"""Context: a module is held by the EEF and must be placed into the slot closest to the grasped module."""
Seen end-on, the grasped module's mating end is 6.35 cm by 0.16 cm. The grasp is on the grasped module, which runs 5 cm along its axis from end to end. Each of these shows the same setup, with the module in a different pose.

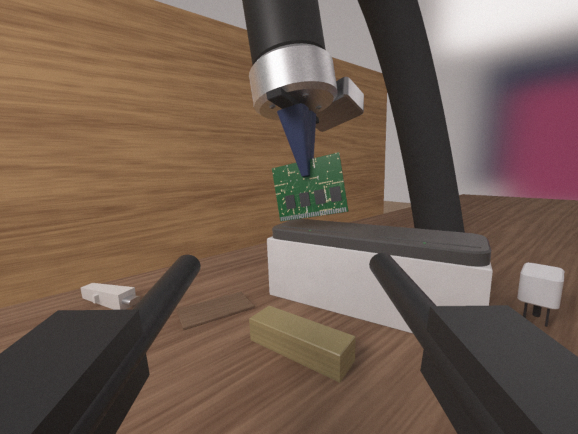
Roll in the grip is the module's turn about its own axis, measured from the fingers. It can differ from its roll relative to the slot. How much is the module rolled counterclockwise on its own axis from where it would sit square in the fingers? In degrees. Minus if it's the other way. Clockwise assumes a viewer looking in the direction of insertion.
-1
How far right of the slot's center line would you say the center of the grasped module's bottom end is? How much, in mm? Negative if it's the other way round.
+0.3
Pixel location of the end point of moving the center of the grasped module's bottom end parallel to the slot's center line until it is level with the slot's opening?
[312, 229]
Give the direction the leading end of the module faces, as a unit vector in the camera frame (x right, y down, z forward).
[0.16, 0.99, 0.02]

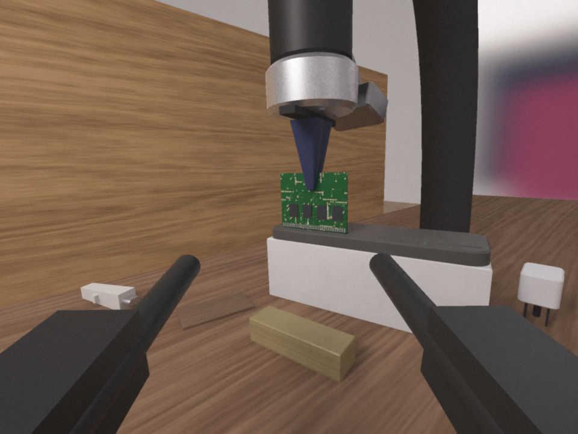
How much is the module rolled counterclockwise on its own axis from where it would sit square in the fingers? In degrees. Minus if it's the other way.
-5
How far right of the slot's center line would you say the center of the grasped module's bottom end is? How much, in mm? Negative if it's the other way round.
+0.1
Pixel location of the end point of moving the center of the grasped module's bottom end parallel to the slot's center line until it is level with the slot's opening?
[312, 229]
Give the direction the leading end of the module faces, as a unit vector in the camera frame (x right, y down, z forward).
[0.03, 0.98, 0.19]

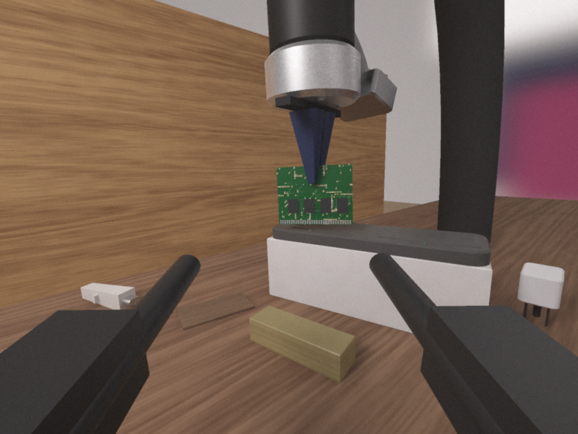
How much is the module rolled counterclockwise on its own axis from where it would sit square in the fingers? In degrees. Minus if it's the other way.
+18
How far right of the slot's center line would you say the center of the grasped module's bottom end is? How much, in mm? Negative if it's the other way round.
+2.2
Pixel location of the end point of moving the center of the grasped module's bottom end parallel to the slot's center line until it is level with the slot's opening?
[315, 231]
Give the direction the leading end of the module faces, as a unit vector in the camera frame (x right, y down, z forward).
[0.05, 0.99, 0.17]

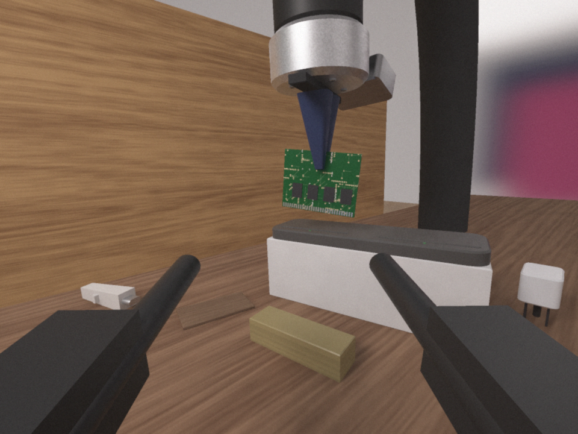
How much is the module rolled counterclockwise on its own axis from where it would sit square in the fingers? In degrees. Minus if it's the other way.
0
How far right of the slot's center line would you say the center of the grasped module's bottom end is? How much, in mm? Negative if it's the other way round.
+3.6
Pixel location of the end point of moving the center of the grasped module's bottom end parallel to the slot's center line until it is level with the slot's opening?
[316, 231]
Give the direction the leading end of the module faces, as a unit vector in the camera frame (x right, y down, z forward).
[-0.05, 0.96, 0.27]

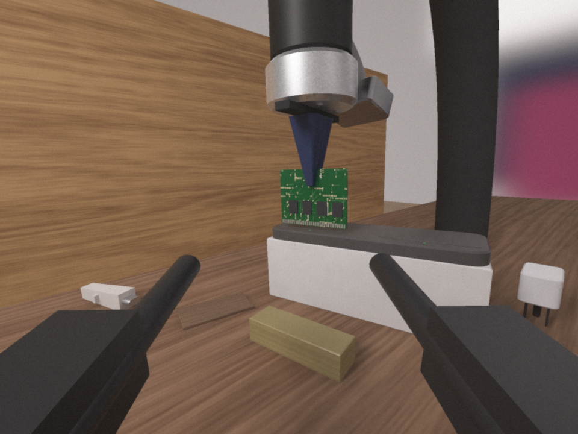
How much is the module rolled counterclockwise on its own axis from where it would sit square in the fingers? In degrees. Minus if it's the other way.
0
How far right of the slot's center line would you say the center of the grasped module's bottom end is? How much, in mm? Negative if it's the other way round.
0.0
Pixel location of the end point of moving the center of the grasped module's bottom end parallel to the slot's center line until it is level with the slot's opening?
[312, 229]
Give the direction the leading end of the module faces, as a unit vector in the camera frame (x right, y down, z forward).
[0.03, 0.98, 0.19]

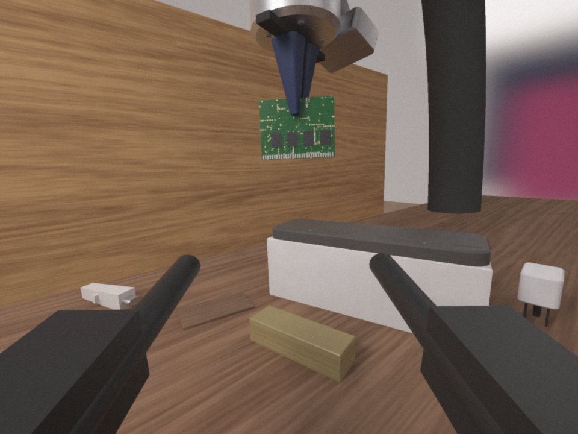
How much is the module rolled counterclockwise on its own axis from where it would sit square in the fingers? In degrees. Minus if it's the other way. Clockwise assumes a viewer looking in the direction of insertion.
+26
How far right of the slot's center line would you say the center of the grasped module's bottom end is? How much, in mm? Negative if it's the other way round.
-11.3
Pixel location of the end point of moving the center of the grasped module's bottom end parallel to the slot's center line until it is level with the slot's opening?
[299, 228]
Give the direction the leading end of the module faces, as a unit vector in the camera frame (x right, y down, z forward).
[0.04, 0.99, 0.15]

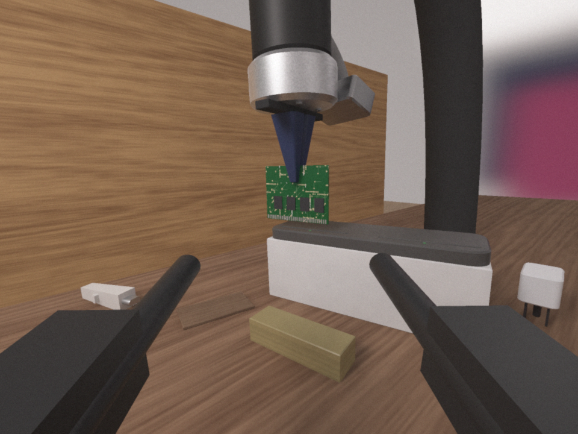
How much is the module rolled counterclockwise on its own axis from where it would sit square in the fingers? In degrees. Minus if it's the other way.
0
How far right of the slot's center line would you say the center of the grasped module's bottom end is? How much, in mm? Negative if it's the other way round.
-14.6
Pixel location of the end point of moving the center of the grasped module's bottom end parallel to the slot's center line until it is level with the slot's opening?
[296, 228]
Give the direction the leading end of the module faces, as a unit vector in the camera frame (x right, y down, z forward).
[0.02, 0.98, 0.19]

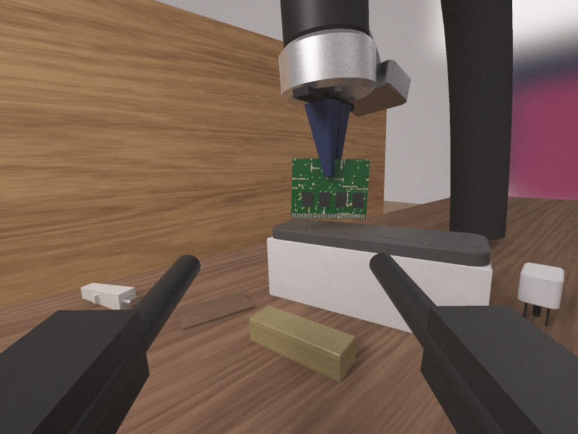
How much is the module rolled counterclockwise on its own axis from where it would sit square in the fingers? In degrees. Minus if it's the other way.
+32
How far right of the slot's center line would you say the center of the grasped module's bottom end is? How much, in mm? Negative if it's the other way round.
+13.8
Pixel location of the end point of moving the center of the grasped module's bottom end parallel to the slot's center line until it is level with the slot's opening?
[328, 231]
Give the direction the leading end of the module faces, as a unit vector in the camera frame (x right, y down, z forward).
[-0.01, 0.98, 0.18]
